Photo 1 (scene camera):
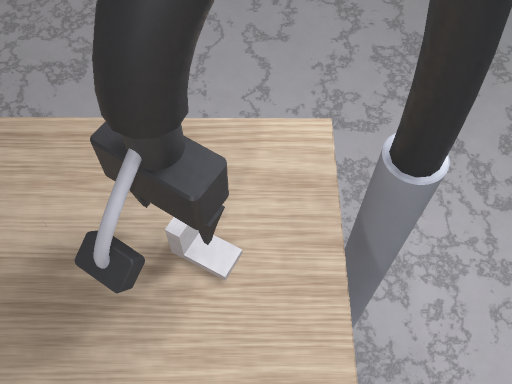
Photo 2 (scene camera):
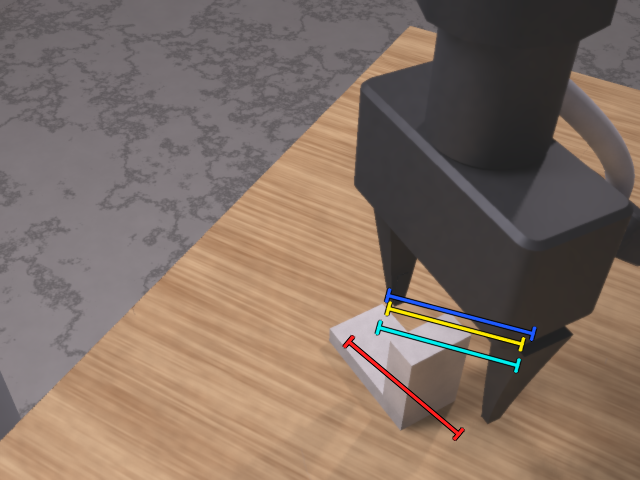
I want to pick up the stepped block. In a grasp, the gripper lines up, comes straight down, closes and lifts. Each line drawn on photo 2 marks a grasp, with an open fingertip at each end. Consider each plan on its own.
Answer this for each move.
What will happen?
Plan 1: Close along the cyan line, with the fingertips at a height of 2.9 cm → A finger catches its edge, and pushes it aside.
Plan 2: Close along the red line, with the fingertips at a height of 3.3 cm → It's held firmly, and lifts cleanly.
